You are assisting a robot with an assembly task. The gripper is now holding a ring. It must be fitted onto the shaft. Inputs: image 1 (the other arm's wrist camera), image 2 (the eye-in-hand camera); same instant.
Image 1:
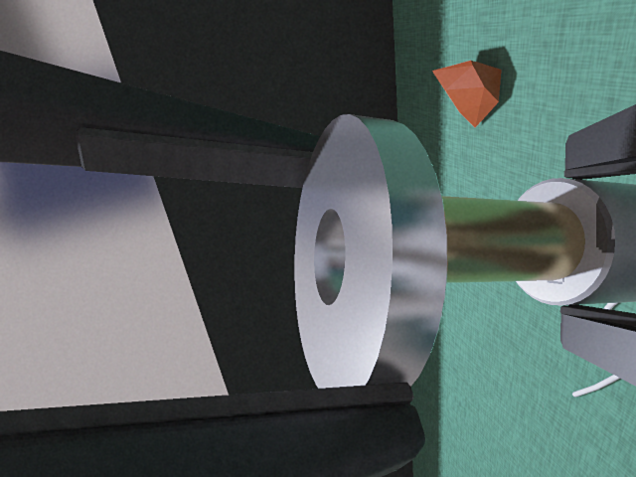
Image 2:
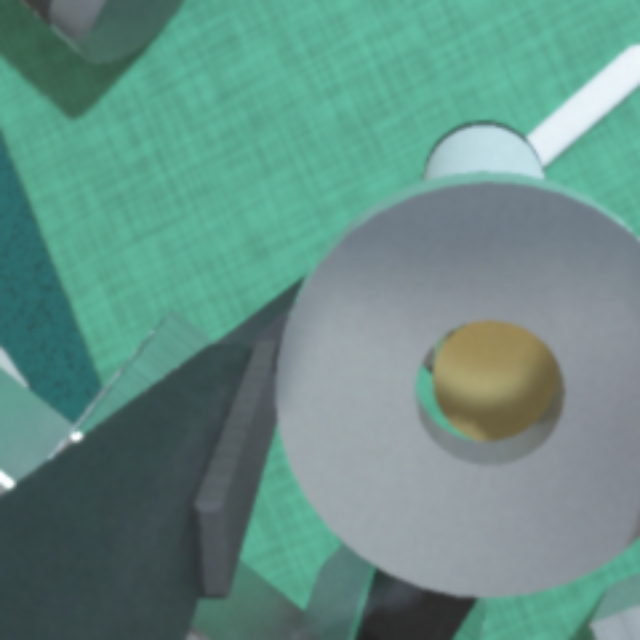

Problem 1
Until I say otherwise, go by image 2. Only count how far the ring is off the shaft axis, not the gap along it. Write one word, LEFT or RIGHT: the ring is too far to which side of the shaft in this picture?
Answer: LEFT
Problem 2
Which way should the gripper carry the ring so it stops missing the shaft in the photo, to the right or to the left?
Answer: It should carry it to the right.
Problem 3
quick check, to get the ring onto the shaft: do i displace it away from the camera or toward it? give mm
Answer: away from the camera, 2.8 mm
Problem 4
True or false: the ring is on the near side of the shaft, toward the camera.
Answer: True
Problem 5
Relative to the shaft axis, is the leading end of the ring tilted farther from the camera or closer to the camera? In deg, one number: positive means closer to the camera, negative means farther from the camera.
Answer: 0
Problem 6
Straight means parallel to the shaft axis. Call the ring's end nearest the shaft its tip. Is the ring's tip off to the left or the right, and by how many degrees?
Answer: The left, 2°
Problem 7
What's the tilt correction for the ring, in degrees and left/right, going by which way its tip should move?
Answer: 2° right
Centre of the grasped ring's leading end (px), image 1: (369, 257)
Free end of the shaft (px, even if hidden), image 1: (413, 239)
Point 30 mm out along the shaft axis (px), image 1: (188, 235)
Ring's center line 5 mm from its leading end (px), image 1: (335, 256)
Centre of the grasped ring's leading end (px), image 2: (486, 372)
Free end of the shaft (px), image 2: (498, 381)
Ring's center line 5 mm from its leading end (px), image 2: (489, 389)
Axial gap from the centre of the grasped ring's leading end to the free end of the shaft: 0.0062 m
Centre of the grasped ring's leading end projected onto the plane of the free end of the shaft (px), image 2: (485, 352)
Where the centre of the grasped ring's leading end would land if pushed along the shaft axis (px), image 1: (408, 257)
